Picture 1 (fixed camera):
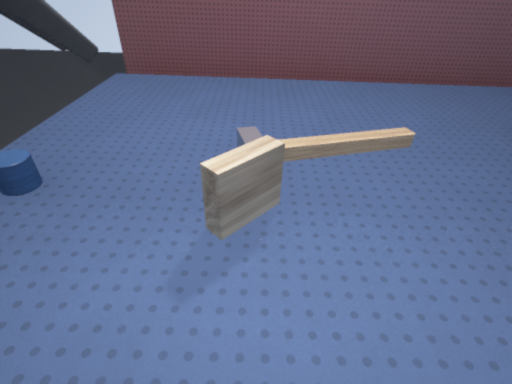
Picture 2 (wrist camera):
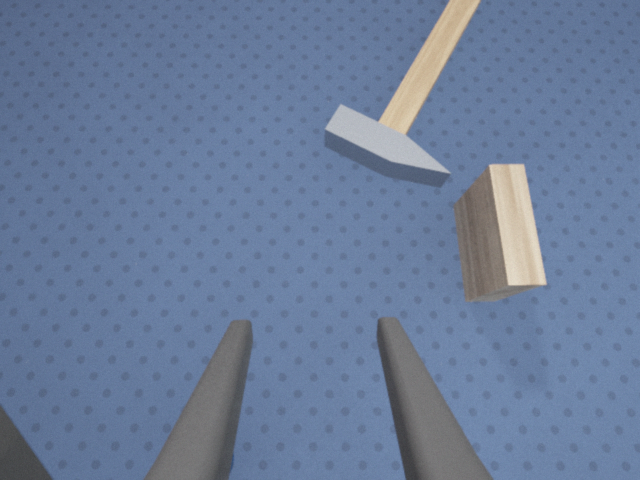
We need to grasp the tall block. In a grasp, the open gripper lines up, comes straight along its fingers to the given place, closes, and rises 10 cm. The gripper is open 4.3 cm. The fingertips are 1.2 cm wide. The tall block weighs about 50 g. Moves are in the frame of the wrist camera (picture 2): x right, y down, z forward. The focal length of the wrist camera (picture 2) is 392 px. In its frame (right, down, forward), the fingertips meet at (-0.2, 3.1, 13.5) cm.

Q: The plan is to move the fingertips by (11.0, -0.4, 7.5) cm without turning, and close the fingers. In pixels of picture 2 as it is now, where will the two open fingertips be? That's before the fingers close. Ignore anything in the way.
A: (481, 290) and (561, 289)

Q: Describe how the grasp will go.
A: It's held firmly, and lifts cleanly.
